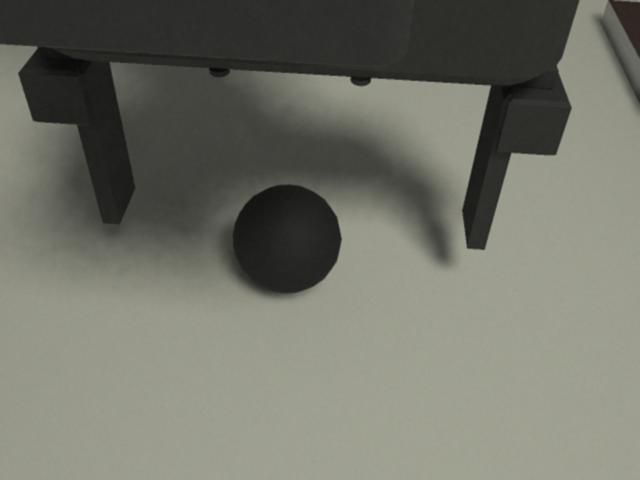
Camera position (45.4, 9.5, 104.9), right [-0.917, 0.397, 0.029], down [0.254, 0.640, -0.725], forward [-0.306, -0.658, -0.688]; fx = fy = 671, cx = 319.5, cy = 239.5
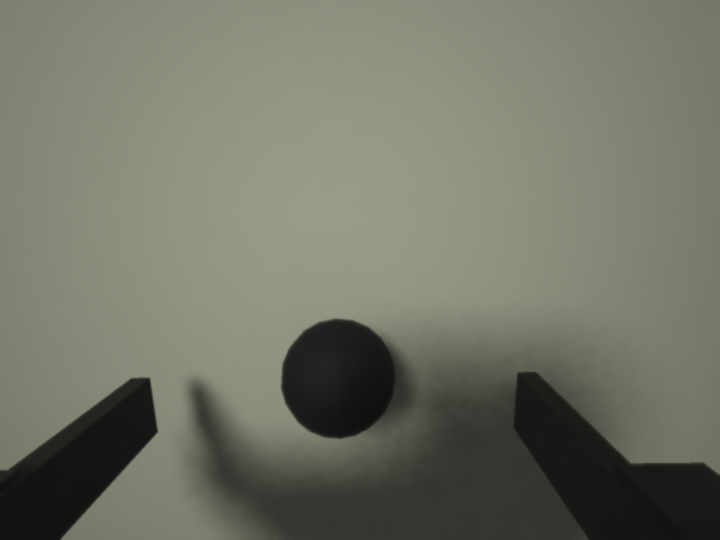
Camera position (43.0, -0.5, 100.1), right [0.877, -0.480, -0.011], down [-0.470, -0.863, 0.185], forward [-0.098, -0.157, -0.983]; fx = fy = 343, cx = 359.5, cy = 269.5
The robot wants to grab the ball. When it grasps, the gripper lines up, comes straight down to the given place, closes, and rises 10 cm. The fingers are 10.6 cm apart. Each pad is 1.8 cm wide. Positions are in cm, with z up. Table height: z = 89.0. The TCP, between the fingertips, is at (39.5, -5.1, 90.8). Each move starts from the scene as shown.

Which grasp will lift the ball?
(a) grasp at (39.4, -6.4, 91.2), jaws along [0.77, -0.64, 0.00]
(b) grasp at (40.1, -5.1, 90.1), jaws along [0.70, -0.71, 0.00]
(b)
